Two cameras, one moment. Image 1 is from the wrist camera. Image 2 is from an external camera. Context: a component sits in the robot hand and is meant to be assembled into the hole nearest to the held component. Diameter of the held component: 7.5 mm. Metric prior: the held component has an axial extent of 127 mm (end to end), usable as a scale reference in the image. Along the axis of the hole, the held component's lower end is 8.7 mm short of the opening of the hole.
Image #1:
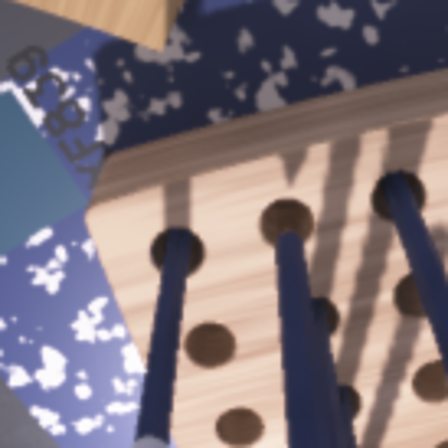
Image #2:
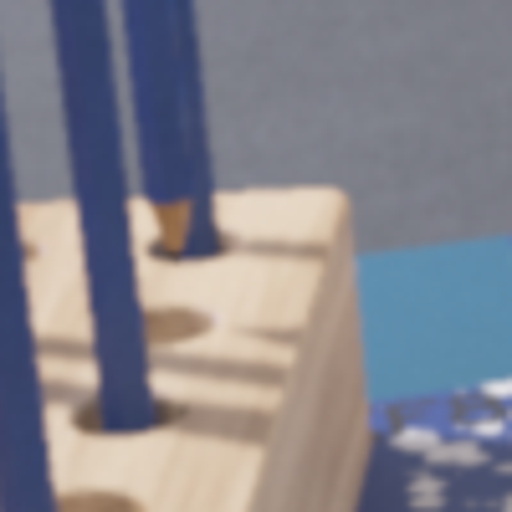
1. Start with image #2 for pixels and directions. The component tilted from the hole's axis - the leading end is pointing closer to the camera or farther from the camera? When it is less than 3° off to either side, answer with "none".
none
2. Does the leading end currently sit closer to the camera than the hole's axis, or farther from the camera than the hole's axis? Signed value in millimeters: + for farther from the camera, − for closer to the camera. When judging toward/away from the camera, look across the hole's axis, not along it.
-1
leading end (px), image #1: [287, 228]
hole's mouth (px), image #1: [287, 224]
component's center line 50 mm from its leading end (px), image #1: [296, 325]
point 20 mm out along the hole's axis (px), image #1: [290, 256]
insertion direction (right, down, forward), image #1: [-0.08, -0.59, 0.80]
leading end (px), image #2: [176, 265]
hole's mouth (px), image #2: [164, 324]
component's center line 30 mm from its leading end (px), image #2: [153, 55]
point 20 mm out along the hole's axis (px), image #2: [148, 187]
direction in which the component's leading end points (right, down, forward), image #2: [0.12, 0.90, 0.41]
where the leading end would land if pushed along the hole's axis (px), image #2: [183, 324]
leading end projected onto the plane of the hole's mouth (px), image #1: [286, 214]
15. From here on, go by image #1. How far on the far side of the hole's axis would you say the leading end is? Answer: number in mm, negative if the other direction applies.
-3
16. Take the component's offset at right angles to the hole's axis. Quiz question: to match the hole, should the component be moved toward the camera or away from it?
Away from it
